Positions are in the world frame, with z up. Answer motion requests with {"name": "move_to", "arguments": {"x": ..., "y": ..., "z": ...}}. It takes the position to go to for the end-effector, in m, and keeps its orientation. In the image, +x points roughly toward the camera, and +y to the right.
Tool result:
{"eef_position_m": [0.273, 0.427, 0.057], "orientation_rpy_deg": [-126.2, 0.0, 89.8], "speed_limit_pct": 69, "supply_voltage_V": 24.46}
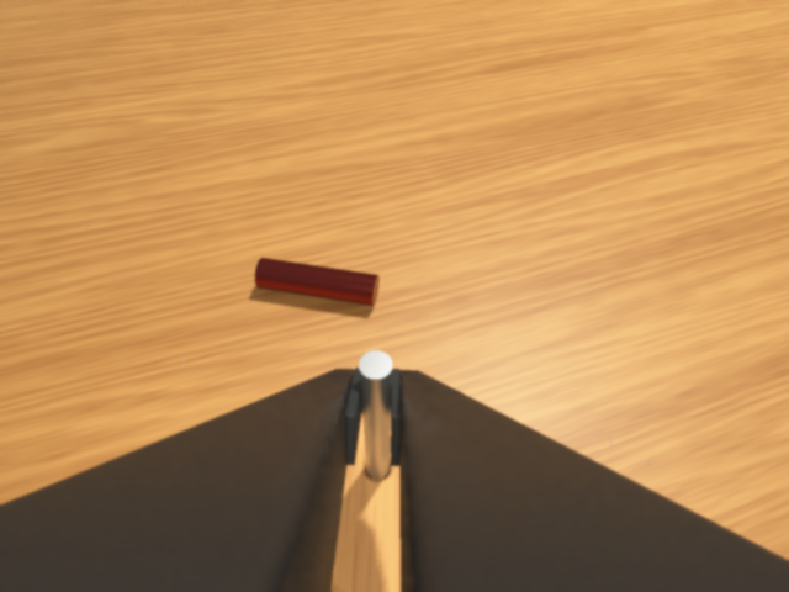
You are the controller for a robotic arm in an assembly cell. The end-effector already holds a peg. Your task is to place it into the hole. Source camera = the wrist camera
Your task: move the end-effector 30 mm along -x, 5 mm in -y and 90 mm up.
{"name": "move_to", "arguments": {"x": 0.243, "y": 0.422, "z": 0.147}}
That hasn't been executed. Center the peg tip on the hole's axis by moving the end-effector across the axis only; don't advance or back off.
{"name": "move_to", "arguments": {"x": 0.273, "y": 0.427, "z": 0.057}}
